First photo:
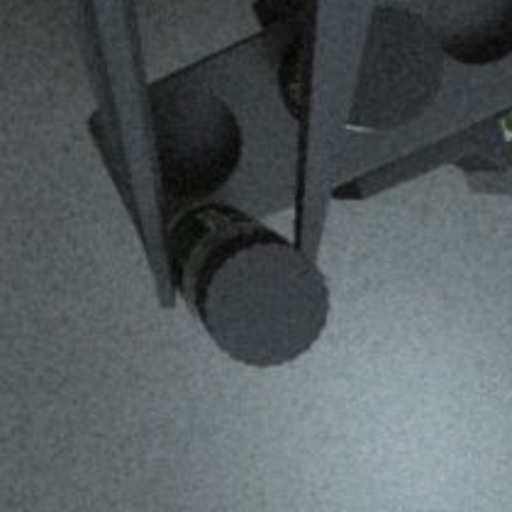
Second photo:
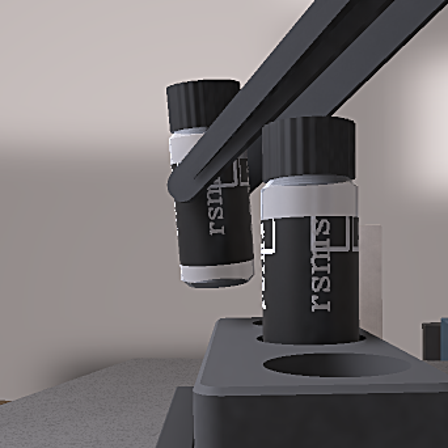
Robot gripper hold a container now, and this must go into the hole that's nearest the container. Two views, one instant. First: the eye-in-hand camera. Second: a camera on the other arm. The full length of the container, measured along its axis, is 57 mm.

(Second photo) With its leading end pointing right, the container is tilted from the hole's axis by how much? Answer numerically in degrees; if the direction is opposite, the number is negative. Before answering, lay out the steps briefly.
Leading end at x=218, y=283
50 mm back along its center line: x=205, y=110
If it were straight, that would be at x=214, y=113
The difference has a component of 8.1 px left
At about 3.43 px/mm, that's 8.1 / 3.43 = 2.4 mm
Its back end leans asin(2.4 / 50) = 3° that way, so its leading end points right
=> 3
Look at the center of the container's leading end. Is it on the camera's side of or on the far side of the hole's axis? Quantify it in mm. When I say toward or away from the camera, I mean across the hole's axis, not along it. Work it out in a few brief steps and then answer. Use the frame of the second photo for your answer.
Leading end at x=218, y=283, hole at x=295, y=322
Gap along the axis ≈ 11.8 mm
Pushed straight in, it lands at x=219, y=321
Its miss has a component of 1.6 px away from the camera
Scale that way ≈ 0.33 px/mm
Offset = 1.6 / 0.33 = 4.8 mm
=> far side, 4.8 mm
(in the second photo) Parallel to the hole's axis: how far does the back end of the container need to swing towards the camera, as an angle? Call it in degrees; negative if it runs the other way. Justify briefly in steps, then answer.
Leading end at x=218, y=283
50 mm back along its center line: x=205, y=110
If it were straight, that would be at x=214, y=113
The difference has a component of 5.1 px towards the camera
At about 0.86 px/mm, that's 5.1 / 0.86 = 5.9 mm
Its back end leans asin(5.9 / 50) = 7° that way, so its leading end points away from the camera
=> -7
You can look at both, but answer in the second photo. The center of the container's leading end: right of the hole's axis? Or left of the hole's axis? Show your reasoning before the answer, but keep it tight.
Leading end at x=218, y=283, hole at x=295, y=322
Gap along the axis ≈ 11.8 mm
Pushed straight in, it lands at x=219, y=321
Its miss has a component of 75.9 px left
Scale that way ≈ 3.35 px/mm
Offset = 75.9 / 3.35 = 22.7 mm
=> left
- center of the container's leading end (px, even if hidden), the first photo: x=208, y=248
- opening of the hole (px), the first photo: x=188, y=144
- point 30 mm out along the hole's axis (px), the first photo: x=191, y=152
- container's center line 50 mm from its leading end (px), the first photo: x=258, y=297
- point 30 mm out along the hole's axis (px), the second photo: x=294, y=219
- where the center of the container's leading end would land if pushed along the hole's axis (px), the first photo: x=205, y=240
